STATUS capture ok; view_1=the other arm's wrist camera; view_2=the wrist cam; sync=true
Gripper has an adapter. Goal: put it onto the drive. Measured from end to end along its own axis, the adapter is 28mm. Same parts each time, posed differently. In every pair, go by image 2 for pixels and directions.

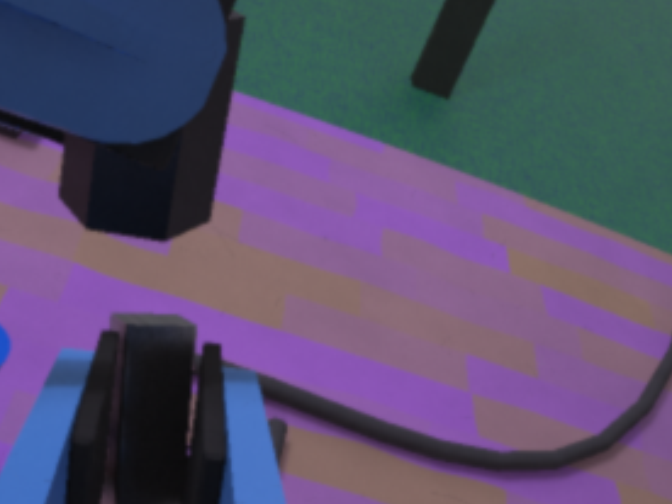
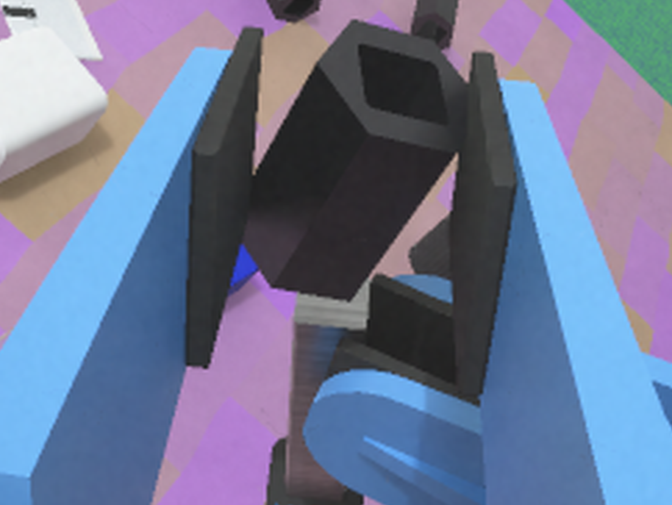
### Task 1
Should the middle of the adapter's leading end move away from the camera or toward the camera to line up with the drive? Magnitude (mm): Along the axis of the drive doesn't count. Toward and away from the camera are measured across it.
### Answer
away, 2 mm

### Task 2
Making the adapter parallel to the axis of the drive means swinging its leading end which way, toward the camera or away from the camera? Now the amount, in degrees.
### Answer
toward, 2°
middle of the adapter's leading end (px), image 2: (304, 238)
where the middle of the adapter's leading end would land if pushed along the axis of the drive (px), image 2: (299, 310)

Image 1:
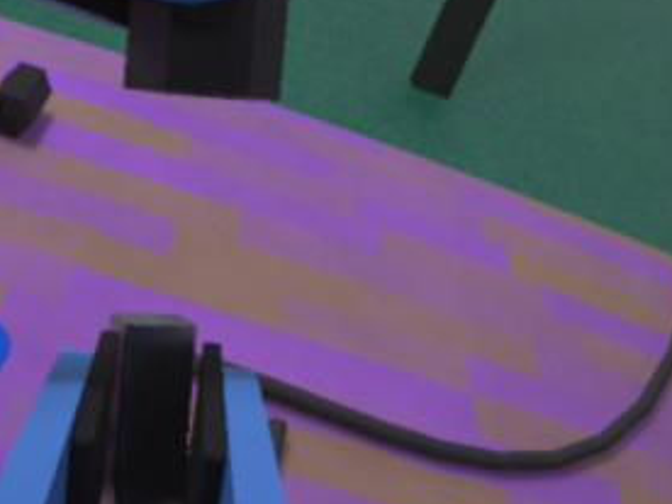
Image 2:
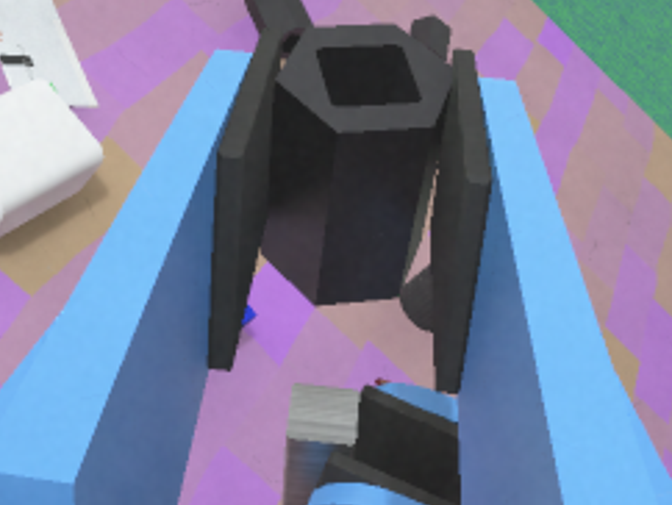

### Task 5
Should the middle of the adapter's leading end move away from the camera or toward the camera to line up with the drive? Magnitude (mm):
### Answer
toward, 4 mm

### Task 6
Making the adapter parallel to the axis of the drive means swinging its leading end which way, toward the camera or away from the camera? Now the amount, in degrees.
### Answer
0°
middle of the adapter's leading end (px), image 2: (341, 249)
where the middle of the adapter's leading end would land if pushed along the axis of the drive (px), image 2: (326, 390)

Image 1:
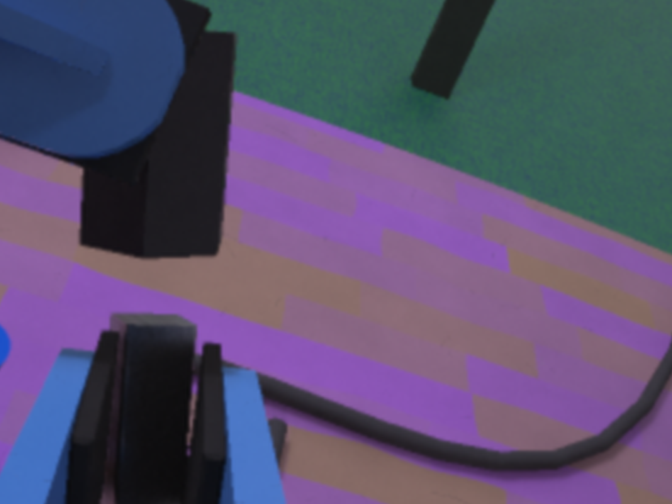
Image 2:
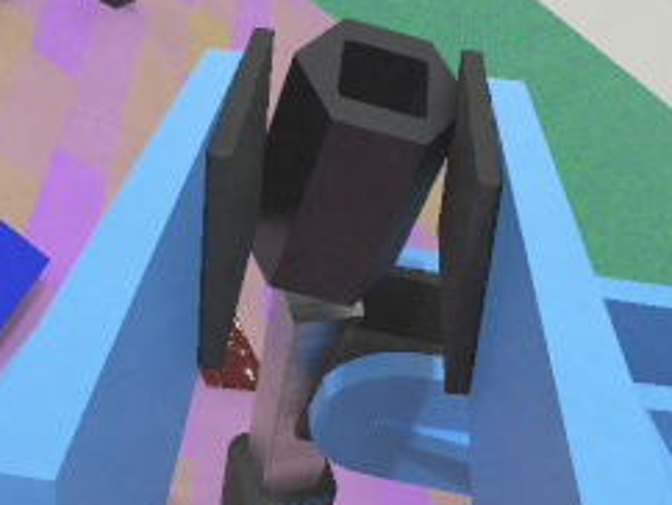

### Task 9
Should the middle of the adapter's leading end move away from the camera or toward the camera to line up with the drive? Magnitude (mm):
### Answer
away, 1 mm
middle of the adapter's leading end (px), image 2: (316, 244)
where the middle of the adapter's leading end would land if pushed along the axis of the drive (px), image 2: (306, 295)

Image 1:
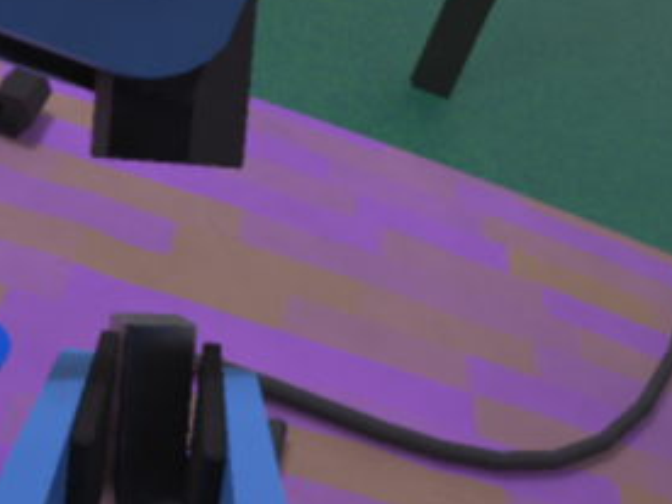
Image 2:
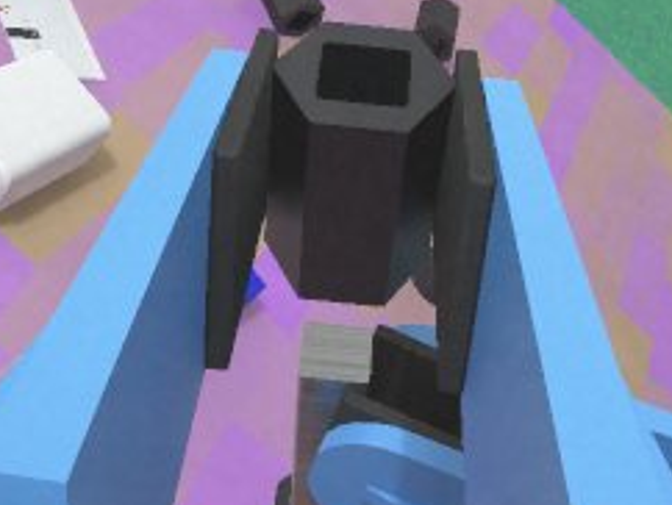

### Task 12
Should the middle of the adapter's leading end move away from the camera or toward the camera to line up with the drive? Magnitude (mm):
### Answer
0 mm

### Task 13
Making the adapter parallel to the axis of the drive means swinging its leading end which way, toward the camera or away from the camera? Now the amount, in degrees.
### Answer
0°
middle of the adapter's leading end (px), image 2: (346, 250)
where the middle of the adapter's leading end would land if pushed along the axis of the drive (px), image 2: (336, 352)

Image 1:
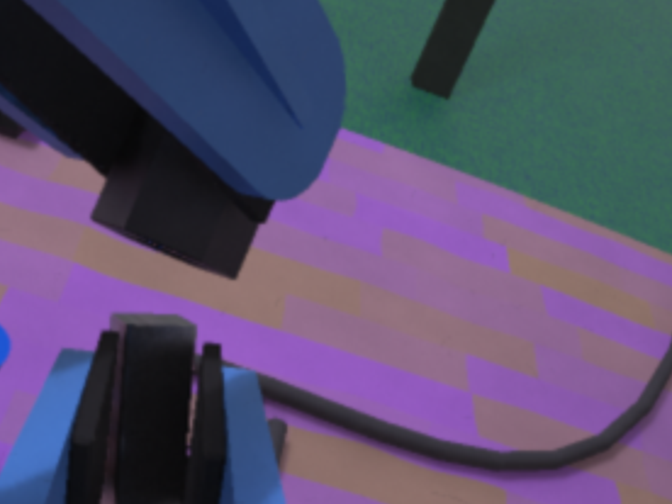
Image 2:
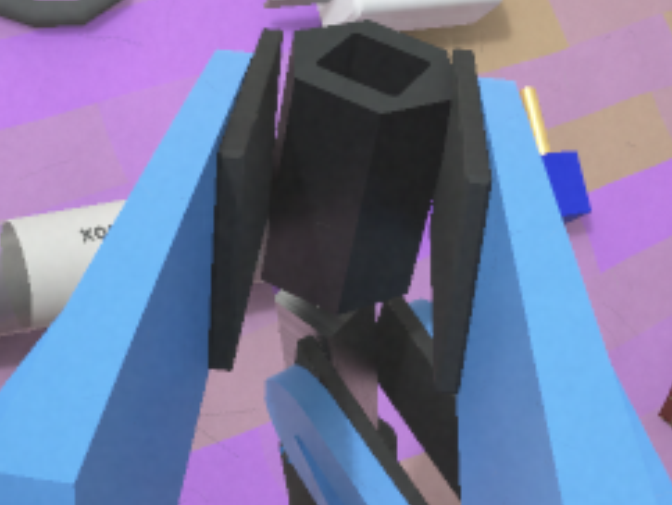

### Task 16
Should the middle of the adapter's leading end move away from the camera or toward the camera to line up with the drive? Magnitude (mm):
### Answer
away, 1 mm

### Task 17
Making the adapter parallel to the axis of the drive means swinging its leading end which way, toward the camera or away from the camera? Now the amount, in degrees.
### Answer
away, 16°
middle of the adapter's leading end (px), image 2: (332, 261)
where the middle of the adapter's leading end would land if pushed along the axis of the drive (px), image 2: (335, 301)
